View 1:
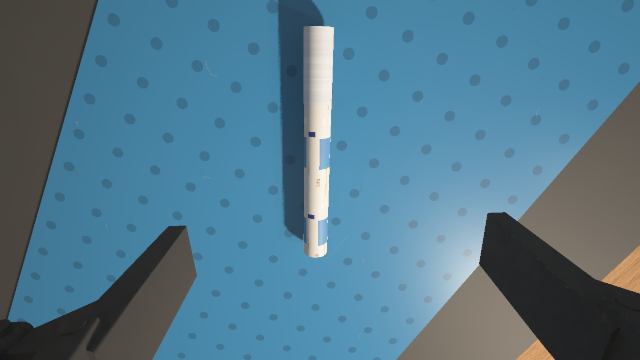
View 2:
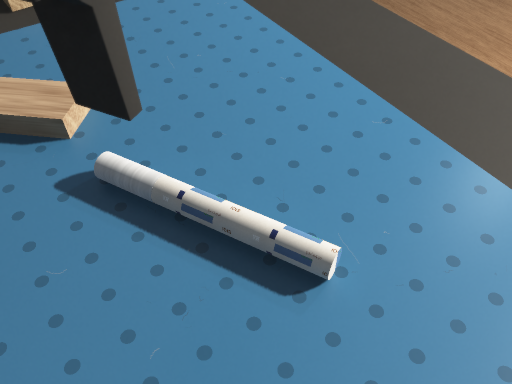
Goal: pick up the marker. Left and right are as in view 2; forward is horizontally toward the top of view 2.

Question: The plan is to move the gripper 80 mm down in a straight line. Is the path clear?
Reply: Yes
